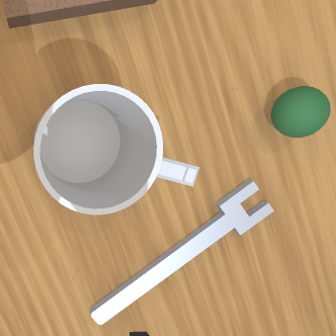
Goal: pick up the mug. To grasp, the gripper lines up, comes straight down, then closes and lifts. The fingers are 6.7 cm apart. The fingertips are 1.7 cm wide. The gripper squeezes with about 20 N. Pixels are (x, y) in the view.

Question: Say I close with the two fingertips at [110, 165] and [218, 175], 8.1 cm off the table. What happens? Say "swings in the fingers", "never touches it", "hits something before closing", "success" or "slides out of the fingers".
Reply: success
